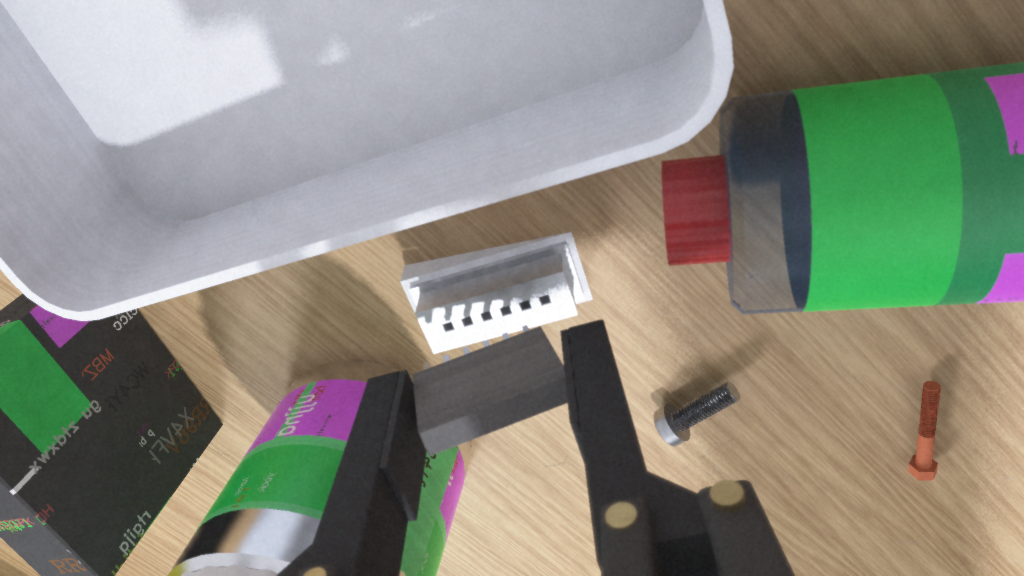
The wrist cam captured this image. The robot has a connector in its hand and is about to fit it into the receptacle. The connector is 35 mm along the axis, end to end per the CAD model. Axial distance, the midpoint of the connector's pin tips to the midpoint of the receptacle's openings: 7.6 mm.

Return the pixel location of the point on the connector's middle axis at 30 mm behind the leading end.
(495, 404)
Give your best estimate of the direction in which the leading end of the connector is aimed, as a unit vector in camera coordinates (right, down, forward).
[-0.18, -0.32, 0.93]
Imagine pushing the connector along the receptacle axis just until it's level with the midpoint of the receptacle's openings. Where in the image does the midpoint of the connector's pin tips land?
(477, 328)
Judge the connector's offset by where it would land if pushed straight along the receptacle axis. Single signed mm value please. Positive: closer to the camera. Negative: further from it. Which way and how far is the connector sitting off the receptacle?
-4.8
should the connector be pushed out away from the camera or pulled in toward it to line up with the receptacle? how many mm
pulled in toward the camera, 4.8 mm
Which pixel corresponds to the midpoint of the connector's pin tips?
(476, 346)
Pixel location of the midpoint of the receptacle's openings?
(496, 314)
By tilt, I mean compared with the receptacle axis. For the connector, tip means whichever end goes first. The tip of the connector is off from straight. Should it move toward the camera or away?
toward
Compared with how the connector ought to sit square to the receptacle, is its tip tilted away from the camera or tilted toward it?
Away from the camera
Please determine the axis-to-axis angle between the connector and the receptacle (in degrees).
15°
